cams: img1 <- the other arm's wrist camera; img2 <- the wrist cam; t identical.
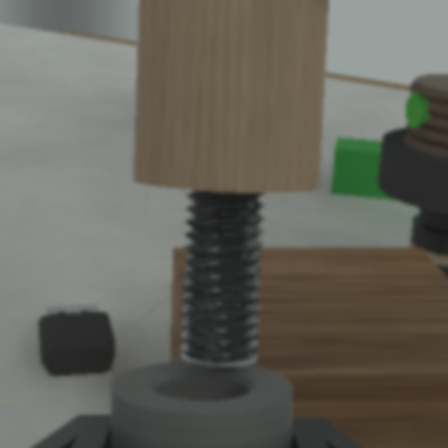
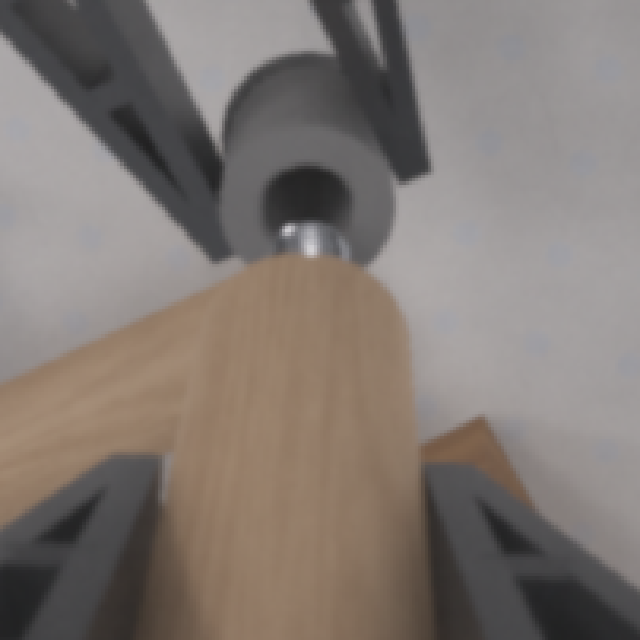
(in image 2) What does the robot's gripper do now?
Move the gripped handle 5.5 mm toward the camera. Then push it straight in.
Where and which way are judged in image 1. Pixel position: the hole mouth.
[202, 384]
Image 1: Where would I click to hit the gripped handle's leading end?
[219, 359]
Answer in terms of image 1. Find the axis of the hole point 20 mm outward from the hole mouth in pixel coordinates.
[205, 218]
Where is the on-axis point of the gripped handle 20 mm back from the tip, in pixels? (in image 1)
[225, 200]
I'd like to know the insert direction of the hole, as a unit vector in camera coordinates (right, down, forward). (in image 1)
[-0.02, 0.99, 0.11]
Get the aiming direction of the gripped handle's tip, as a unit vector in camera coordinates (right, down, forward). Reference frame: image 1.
[-0.04, 0.99, 0.12]
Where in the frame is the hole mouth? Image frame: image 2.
[307, 209]
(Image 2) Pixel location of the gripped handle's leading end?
[310, 256]
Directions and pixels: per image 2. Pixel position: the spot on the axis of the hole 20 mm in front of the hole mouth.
[306, 285]
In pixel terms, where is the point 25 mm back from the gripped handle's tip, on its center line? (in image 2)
[303, 362]
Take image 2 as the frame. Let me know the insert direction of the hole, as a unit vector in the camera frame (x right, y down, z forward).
[0.00, -0.39, 0.92]
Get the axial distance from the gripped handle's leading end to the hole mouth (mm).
1.8
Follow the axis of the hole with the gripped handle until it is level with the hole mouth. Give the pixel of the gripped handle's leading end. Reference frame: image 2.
[310, 249]
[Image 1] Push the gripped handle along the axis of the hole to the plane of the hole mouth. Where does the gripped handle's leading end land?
[218, 373]
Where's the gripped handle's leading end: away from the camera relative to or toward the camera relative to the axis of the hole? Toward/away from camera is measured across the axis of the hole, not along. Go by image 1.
Away
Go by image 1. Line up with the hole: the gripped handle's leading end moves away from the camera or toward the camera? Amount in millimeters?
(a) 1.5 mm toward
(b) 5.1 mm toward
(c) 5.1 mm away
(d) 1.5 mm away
b
